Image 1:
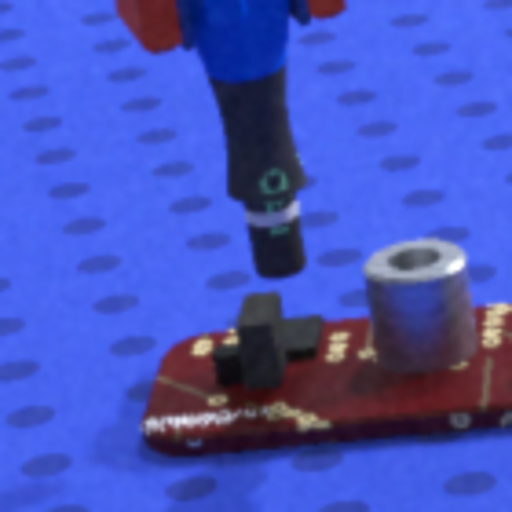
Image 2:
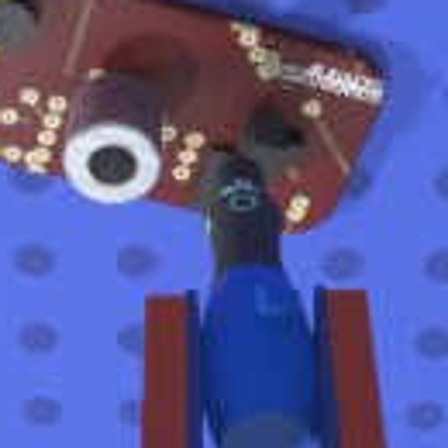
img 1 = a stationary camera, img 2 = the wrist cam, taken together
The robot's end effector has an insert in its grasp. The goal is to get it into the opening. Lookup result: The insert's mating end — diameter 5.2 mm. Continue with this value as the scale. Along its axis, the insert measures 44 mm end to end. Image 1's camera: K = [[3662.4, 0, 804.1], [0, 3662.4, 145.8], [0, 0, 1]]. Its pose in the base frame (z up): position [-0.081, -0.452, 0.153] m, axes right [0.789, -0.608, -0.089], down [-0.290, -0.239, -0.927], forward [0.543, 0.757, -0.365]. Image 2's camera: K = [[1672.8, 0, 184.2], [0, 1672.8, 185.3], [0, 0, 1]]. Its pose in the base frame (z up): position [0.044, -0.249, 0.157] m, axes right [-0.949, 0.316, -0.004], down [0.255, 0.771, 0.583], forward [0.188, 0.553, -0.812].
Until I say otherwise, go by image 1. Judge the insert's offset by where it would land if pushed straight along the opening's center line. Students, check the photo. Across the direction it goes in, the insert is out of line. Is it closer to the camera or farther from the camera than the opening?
Closer
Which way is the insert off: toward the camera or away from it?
Toward the camera, 2.4 mm.
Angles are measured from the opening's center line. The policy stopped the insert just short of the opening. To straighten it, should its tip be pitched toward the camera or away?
Its tip should be pitched toward the camera.
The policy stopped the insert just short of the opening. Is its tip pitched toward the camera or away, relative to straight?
Its tip is pitched away from the camera.
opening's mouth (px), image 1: [413, 259]
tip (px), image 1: [281, 267]
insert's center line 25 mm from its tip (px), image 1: [241, 37]
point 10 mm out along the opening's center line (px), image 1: [400, 166]
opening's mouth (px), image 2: [112, 165]
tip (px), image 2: [239, 175]
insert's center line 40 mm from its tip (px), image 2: [263, 419]
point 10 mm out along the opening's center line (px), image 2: [108, 222]
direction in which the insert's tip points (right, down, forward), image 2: [-0.02, -0.51, 0.86]
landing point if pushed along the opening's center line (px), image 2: [238, 164]
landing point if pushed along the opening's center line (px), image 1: [284, 287]
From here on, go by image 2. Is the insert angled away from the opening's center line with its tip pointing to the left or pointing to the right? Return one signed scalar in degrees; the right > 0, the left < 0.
-1.5
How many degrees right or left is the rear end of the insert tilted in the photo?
1.5° right.
